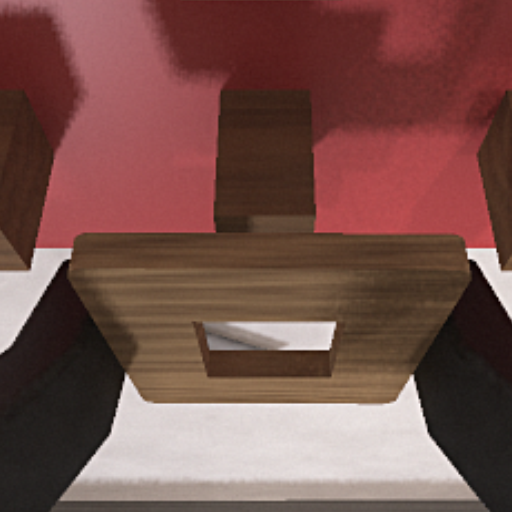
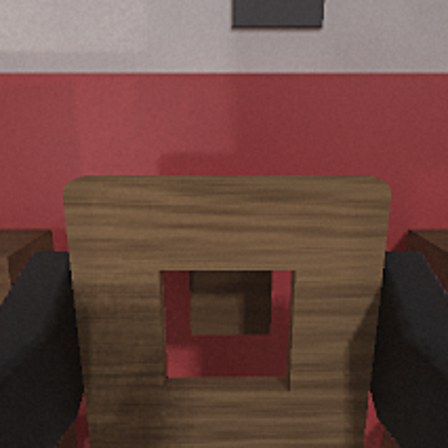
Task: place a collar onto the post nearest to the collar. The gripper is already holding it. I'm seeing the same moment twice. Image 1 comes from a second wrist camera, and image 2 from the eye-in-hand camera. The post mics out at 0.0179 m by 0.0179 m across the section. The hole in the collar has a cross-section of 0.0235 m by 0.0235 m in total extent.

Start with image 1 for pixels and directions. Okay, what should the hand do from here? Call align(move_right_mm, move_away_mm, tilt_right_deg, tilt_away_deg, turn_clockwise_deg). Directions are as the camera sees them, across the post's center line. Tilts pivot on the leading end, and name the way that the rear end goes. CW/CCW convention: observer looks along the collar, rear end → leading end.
align(-0.8, -0.4, 0, 0, 0)
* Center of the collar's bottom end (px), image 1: (269,322)
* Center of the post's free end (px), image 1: (265,245)
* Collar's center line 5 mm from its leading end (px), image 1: (269,348)
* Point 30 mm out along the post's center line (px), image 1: (264,396)
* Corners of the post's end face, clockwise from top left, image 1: (213,216), (316,216), (309,271), (221,271)
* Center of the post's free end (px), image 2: (230,297)
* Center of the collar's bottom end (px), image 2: (227,321)
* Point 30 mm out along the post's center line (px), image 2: (231,353)
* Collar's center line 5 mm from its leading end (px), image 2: (227,331)
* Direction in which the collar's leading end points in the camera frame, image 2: [0.00, -0.37, 0.93]
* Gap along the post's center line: 16.1 mm
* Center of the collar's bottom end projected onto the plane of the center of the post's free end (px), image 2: (227,295)
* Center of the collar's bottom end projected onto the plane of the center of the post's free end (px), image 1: (269,247)
